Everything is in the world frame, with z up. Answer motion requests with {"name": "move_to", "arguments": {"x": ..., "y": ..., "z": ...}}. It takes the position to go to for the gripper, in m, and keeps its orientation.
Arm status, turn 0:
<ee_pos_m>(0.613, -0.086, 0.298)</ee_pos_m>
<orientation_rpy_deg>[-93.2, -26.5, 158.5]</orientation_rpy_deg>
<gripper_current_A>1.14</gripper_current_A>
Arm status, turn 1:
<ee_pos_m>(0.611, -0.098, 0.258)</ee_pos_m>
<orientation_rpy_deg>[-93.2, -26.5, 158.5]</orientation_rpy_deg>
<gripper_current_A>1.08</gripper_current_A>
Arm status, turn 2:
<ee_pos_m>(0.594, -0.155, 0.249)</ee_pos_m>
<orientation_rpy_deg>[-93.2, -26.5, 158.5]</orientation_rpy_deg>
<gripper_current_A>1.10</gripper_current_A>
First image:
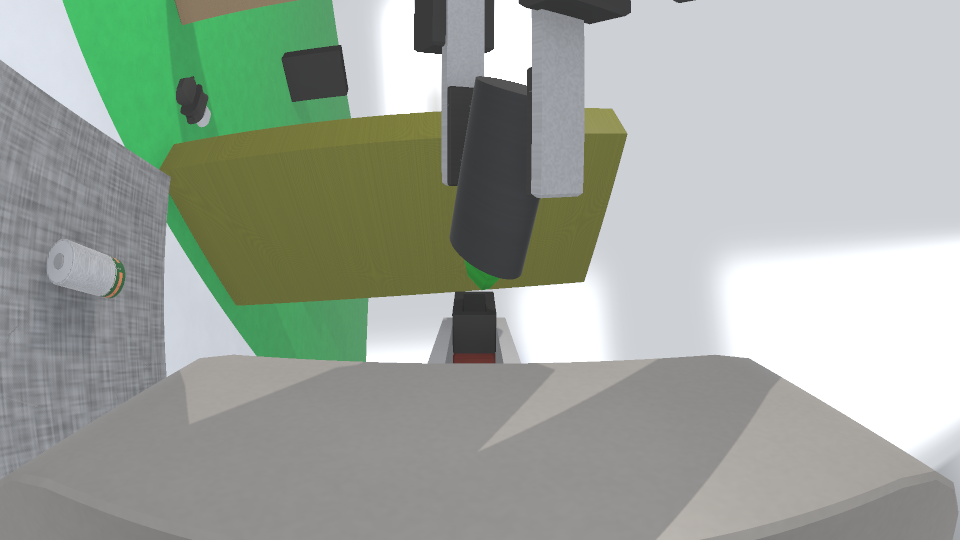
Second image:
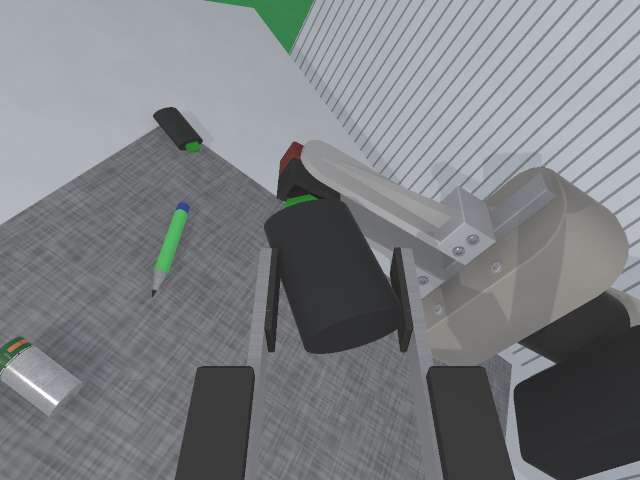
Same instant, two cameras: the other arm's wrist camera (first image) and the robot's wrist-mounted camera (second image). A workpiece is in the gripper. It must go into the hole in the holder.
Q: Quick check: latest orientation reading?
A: [-93.2, -26.5, 158.5]
